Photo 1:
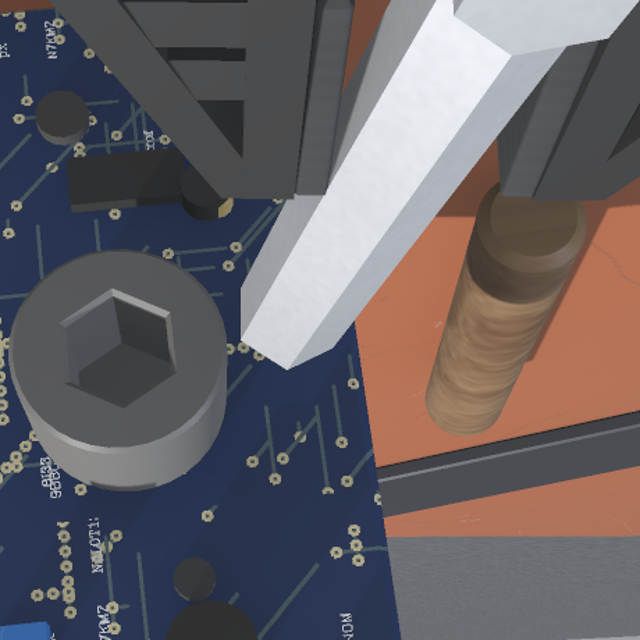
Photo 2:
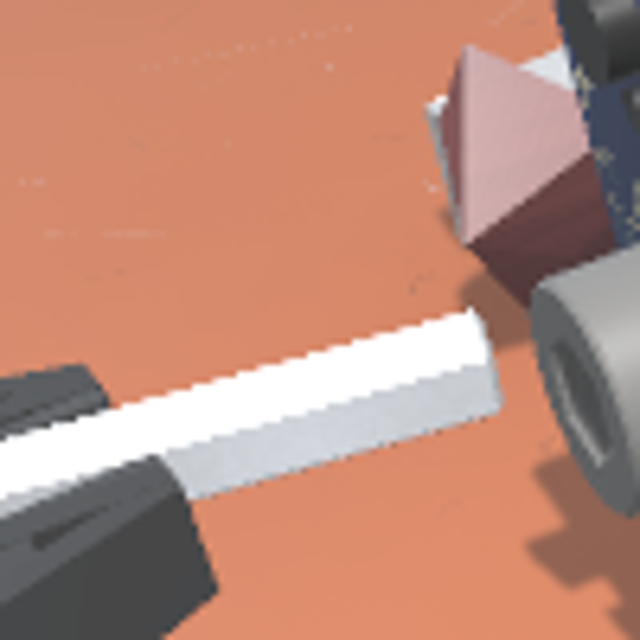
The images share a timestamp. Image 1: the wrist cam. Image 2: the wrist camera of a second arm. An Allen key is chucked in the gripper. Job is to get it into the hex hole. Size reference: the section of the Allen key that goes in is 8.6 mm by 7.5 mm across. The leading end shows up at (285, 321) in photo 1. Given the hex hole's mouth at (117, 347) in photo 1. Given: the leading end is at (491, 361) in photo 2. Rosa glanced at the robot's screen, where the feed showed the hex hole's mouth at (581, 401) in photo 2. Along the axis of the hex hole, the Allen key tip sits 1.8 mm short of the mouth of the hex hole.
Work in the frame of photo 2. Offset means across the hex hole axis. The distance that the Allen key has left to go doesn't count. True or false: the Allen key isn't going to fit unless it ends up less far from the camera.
True
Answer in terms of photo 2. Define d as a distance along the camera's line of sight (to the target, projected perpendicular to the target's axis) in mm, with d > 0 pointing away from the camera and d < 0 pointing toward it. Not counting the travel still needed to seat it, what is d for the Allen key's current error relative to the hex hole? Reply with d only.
12.5
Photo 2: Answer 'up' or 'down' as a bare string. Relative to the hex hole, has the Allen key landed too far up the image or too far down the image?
up
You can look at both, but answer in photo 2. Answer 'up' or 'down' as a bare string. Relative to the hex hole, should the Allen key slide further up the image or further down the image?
down
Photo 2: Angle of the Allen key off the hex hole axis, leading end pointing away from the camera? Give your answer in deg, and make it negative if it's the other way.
-10
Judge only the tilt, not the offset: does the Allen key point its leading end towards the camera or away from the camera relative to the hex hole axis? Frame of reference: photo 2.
Towards
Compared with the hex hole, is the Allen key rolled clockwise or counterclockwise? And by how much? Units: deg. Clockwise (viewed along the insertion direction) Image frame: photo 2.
7 degrees clockwise
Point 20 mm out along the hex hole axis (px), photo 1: (94, 229)
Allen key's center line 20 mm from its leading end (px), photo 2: (209, 440)
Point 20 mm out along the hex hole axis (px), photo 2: (303, 510)
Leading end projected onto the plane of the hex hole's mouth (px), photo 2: (514, 352)
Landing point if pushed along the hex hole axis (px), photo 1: (283, 329)
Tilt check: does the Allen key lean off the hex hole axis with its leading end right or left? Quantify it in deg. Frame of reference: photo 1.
11 degrees left
